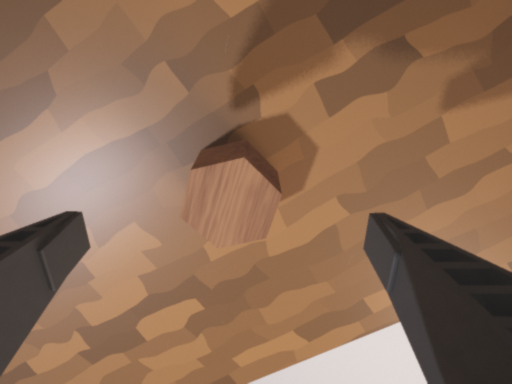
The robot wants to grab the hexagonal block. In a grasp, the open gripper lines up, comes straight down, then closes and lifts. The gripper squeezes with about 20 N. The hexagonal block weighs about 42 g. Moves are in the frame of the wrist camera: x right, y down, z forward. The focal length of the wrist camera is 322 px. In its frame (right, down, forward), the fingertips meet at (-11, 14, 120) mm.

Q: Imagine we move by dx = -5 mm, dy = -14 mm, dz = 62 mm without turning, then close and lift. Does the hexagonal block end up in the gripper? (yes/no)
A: yes

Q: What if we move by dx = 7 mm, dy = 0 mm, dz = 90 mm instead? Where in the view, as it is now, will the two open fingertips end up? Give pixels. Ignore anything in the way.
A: (170, 213) and (330, 214)

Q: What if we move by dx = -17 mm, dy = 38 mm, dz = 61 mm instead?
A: (112, 283) and (297, 284)

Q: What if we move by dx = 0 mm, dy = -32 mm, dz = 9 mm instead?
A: (98, 146) and (358, 147)

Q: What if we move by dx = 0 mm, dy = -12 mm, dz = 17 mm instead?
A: (107, 196) and (352, 197)

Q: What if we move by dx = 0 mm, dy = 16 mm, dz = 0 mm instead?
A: (87, 272) and (365, 274)

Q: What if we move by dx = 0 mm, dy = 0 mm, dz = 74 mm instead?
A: (151, 215) and (324, 216)

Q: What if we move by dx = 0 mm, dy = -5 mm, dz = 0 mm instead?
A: (87, 215) and (365, 217)
